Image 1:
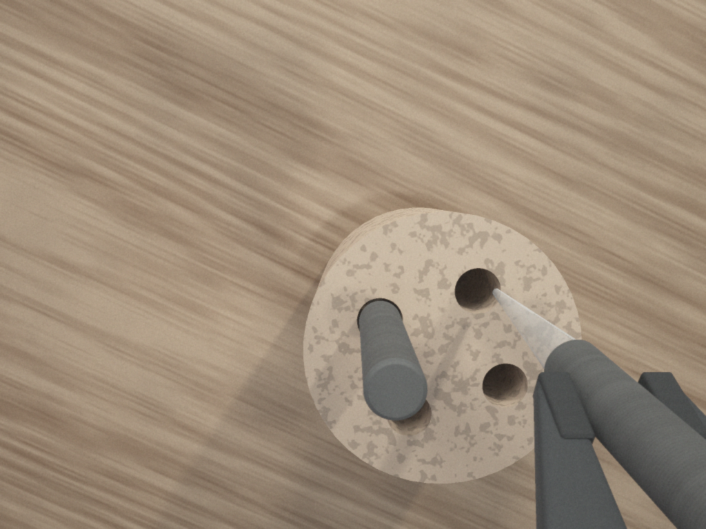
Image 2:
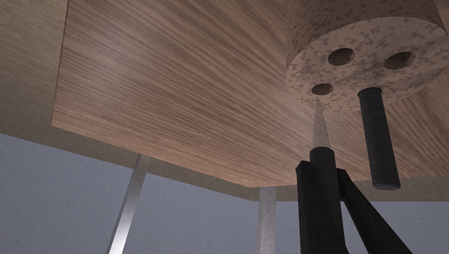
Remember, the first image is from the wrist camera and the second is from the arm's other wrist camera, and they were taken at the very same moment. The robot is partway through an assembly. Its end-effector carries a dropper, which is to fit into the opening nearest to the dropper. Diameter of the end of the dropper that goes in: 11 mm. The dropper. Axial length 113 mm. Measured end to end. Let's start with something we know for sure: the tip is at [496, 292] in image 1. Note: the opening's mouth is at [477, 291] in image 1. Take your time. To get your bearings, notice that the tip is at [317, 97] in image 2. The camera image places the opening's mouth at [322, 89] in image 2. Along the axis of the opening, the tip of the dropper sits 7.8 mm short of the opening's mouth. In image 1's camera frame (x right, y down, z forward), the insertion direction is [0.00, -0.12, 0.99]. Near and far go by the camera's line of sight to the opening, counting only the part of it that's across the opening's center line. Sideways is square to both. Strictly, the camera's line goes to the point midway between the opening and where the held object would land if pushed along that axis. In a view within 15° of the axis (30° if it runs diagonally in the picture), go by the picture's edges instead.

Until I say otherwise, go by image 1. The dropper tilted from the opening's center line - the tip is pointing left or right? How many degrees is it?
Left, 7°
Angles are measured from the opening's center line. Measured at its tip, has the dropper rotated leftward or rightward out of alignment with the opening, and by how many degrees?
Leftward, 7°
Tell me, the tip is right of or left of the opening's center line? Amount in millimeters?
Right, 3.8 mm
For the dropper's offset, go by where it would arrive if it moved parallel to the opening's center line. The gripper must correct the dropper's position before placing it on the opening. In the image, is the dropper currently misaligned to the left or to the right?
To the right
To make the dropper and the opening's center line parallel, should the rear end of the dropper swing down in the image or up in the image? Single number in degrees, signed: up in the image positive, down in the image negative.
11
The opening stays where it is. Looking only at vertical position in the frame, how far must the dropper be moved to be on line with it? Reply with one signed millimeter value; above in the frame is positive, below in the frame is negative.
-1.0 mm
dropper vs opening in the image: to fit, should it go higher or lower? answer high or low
low
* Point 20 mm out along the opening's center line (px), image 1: [493, 302]
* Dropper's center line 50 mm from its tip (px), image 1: [577, 371]
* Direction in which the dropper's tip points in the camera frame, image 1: [-0.13, -0.31, 0.94]
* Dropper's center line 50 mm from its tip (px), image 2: [321, 157]
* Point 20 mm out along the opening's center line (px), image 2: [323, 113]
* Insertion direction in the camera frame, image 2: [0.14, -0.89, 0.44]
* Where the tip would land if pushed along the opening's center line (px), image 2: [316, 88]
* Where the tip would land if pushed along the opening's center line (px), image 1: [489, 288]
